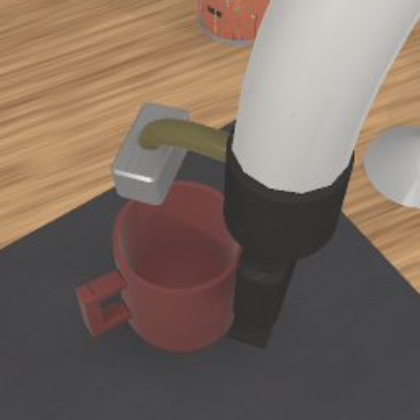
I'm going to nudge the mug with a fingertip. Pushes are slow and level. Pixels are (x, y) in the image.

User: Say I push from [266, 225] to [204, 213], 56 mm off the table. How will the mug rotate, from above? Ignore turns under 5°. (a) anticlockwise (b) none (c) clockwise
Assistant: a

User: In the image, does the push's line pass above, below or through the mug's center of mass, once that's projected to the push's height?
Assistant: Above it

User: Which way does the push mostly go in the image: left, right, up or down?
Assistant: left
